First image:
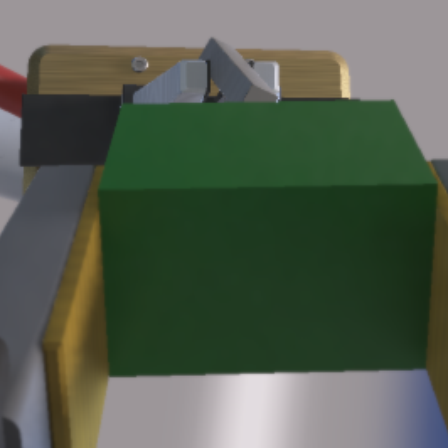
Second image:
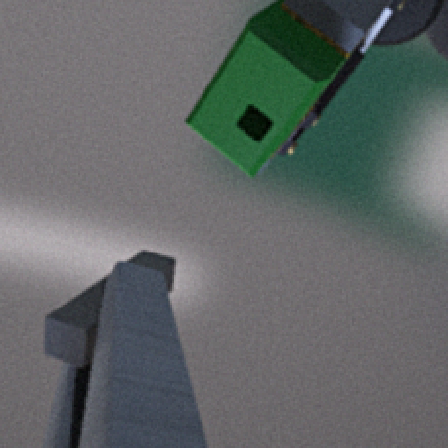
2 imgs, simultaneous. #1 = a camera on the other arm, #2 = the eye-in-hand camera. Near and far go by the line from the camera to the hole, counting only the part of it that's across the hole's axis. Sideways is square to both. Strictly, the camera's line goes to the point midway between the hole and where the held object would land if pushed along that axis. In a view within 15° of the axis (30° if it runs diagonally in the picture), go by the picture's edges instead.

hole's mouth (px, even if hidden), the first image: (280, 199)
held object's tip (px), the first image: (257, 104)
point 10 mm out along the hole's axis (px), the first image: (275, 170)
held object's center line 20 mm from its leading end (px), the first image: (229, 71)
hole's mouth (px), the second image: (254, 123)
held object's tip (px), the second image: (157, 270)
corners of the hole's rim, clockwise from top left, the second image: (249, 102), (274, 122), (258, 143), (234, 124)
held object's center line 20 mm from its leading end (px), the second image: (103, 312)
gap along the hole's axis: 58 mm
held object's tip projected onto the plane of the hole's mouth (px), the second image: (279, 139)
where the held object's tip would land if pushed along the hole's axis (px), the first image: (274, 246)

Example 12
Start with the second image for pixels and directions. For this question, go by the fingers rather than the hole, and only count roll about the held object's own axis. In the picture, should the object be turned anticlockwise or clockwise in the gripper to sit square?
clockwise

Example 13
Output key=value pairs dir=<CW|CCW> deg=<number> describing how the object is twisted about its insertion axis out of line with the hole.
dir=CCW deg=31.2

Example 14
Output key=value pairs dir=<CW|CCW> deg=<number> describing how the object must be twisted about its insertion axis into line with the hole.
dir=CW deg=31.2

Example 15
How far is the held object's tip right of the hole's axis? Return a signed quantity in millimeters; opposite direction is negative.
7

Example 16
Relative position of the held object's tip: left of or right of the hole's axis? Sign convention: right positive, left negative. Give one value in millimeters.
7

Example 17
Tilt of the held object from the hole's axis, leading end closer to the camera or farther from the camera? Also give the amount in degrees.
15.9° farther

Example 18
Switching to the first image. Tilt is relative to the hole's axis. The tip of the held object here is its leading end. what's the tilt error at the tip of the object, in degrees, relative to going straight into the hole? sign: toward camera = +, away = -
-4.7°
